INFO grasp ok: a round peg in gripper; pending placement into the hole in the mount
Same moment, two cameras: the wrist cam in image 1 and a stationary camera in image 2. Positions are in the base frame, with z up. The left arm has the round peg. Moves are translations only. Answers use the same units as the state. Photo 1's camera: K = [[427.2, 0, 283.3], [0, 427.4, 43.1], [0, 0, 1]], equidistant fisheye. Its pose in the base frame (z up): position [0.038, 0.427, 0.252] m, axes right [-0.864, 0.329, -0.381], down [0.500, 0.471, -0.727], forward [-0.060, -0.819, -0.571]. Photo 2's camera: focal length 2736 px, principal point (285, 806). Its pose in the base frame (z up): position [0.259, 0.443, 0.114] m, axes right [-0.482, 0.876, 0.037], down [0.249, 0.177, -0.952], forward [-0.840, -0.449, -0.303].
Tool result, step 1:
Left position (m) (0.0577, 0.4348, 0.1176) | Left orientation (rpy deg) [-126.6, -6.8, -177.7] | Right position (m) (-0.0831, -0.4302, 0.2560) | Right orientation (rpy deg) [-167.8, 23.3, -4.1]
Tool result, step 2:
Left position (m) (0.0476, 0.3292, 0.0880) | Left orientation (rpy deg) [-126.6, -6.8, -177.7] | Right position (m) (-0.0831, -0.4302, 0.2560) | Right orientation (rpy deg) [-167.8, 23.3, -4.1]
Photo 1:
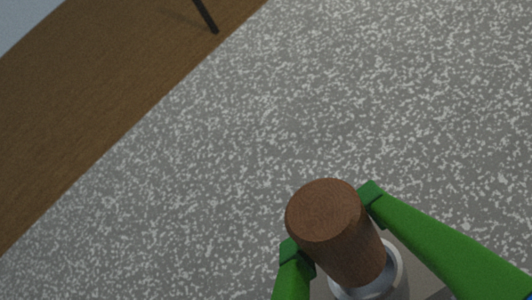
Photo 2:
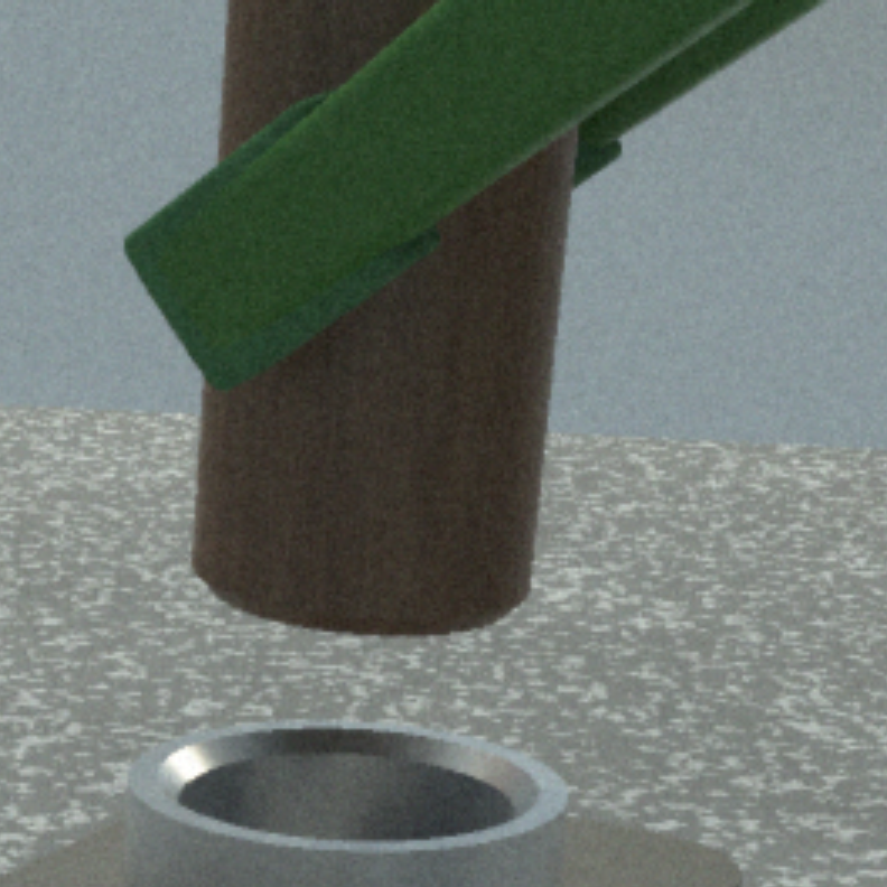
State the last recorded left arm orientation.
[-126.6, -6.8, -177.7]

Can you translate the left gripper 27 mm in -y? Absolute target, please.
(0.0476, 0.3022, 0.0880)
